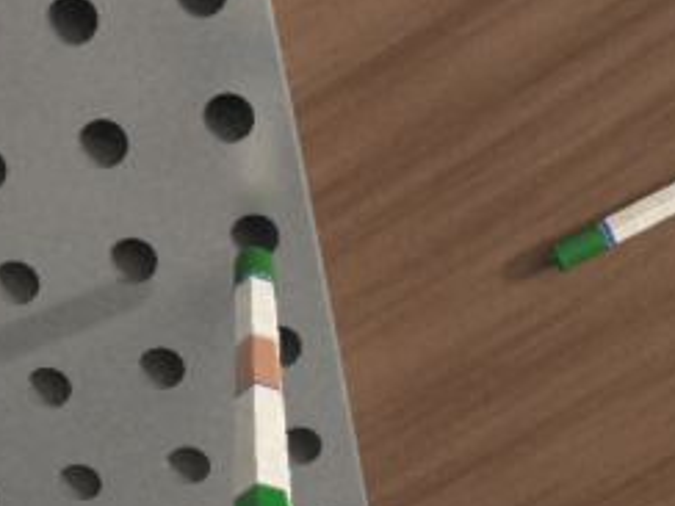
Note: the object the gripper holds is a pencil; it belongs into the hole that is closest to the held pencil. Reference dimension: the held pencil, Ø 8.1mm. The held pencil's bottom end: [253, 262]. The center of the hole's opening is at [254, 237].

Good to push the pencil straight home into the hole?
Yes. It's lined up and straight, so guide it straight in.
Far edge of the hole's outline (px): [255, 261]
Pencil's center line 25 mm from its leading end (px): [255, 313]
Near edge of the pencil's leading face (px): [253, 249]
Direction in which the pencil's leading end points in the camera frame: [0.00, -0.32, 0.95]
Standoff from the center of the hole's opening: 13.3 mm
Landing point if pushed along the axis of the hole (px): [252, 239]
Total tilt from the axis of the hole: 0.1°
